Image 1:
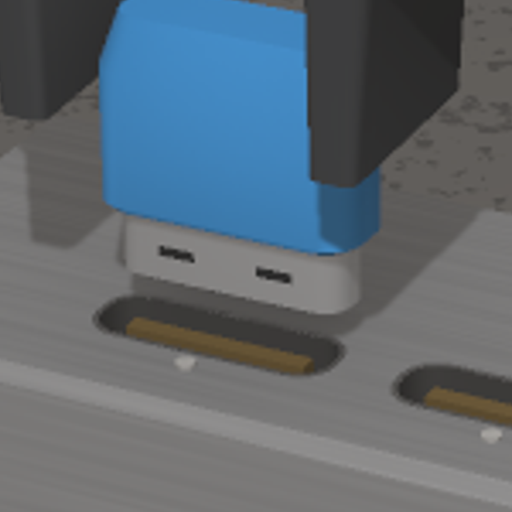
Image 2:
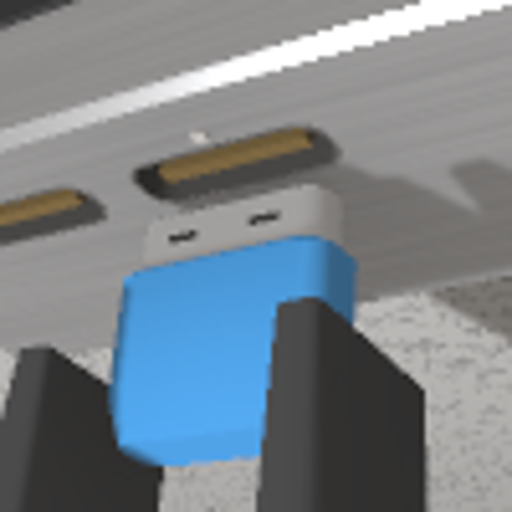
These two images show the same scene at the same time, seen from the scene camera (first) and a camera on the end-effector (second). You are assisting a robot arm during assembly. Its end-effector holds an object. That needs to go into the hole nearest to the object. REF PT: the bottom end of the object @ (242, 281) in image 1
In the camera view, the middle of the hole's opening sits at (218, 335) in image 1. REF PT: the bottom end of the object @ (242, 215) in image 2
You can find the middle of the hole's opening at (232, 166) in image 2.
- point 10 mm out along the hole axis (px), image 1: (214, 243)
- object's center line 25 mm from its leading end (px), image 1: (237, 42)
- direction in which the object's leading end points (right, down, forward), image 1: [0.01, 0.85, 0.52]
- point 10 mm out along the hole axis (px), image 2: (221, 243)
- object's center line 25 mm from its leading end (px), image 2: (222, 425)
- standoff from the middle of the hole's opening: 4.1 mm
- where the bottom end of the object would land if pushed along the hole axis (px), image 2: (246, 185)
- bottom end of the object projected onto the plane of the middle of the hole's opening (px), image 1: (244, 318)

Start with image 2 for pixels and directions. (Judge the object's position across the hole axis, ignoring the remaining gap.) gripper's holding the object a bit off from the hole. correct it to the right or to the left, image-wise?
to the left

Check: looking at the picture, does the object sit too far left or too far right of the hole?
Too far right

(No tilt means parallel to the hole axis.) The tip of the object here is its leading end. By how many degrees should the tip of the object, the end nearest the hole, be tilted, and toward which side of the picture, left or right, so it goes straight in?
2° to the right

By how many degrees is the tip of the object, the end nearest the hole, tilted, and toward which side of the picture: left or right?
2° to the left

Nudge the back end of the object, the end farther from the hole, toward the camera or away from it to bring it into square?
Toward the camera

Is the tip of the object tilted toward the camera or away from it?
toward

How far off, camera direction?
3.6 mm too far from the camera.

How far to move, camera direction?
3.6 mm toward the camera.

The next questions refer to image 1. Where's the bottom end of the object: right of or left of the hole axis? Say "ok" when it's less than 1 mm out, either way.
right

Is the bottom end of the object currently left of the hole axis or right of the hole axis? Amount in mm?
right, 2.5 mm
